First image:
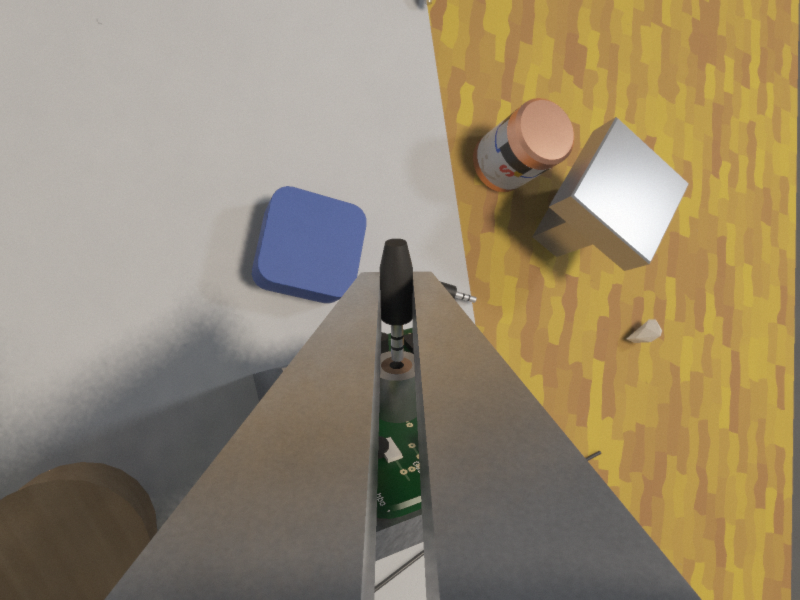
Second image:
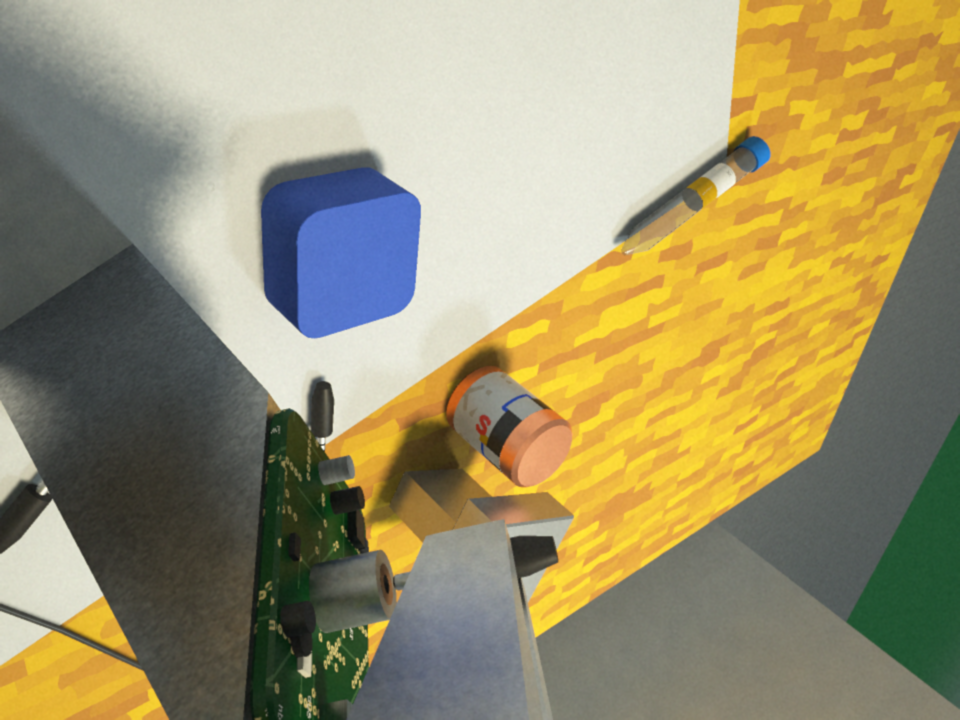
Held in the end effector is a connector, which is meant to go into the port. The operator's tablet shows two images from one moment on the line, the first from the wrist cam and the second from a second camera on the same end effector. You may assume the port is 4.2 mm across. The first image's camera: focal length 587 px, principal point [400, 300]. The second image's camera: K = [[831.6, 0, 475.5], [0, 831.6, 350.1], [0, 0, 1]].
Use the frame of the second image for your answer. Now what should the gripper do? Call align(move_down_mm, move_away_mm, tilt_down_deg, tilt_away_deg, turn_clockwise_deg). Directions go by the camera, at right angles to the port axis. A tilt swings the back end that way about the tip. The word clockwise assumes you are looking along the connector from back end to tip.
align(-0.1, -0.2, 0, 0, 0)
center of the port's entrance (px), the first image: [396, 365]
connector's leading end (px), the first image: [397, 359]
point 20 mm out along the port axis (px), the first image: [395, 304]
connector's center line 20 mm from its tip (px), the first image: [396, 298]
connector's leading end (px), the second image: [394, 583]
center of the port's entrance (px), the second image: [386, 584]
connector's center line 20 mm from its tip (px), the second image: [482, 564]
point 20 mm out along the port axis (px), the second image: [473, 565]
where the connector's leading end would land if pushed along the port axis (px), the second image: [386, 584]
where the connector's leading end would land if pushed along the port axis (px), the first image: [397, 364]
